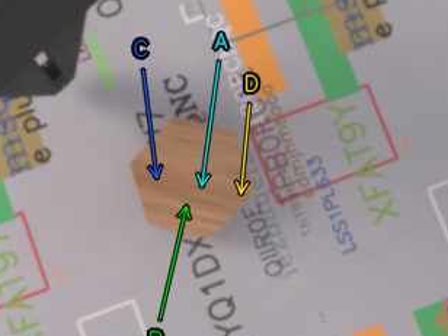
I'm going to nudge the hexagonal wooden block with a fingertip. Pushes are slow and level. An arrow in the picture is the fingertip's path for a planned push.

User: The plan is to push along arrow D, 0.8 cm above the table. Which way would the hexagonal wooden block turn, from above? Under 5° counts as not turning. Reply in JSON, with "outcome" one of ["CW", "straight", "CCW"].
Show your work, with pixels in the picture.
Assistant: The push goes from [249, 103] to [241, 193].
In the picture, it goes mostly down.
The center of mass is at [192, 178].
The push's line passes right of the center of mass.
Pushing down, right of the center of mass, turns it clockwise.
Answer: {"outcome": "CW"}
